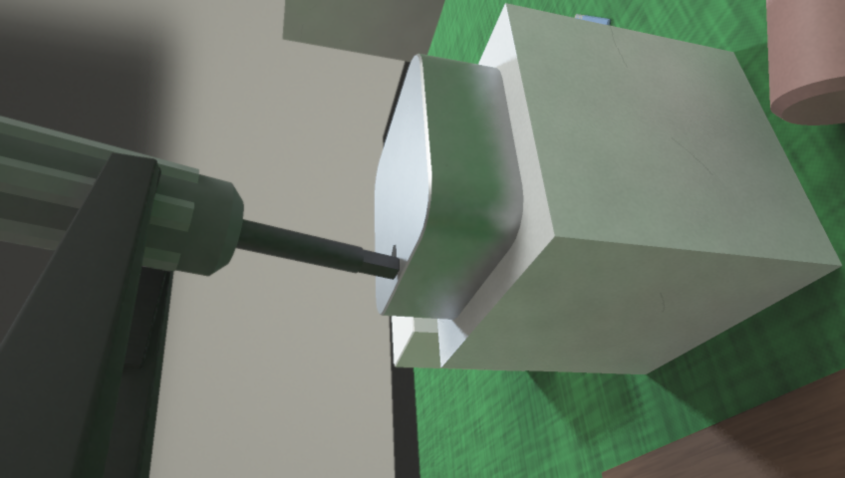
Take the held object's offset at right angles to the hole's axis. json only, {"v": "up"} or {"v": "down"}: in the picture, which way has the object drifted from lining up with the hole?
{"v": "down"}

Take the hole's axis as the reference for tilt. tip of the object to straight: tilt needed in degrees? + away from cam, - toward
-14.5°

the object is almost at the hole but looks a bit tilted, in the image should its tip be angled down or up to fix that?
its tip should be angled up.

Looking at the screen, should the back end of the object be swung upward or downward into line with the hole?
downward

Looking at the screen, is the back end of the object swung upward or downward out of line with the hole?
upward

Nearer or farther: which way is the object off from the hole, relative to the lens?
Nearer

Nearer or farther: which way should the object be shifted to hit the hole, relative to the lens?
Farther

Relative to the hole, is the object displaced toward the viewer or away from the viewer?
Toward the viewer
